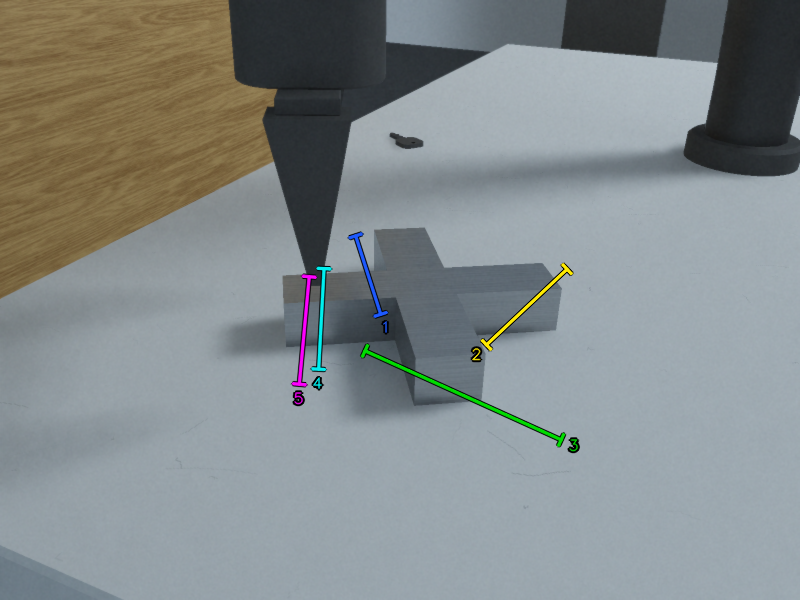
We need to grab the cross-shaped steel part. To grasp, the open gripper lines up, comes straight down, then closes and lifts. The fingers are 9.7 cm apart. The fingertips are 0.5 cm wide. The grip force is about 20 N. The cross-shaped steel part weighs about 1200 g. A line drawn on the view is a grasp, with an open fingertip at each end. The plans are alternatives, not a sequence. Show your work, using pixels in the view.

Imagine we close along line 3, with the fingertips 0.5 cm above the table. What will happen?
Open fingertips: (365, 350) and (561, 439)
Way in: clear.
The fingers overlap it by 1.8 cm from their tips.
They meet a corner or a slope.
That's too steep for friction to hold.
Answer: It slips out as the fingers close.

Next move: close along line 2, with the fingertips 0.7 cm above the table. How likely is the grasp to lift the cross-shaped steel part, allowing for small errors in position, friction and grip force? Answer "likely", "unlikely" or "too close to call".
Open fingertips: (486, 344) and (567, 269)
Way in: clear.
The fingers overlap it by 1.6 cm from their tips.
They meet a corner or a slope.
That's too steep for friction to hold.
Answer: unlikely
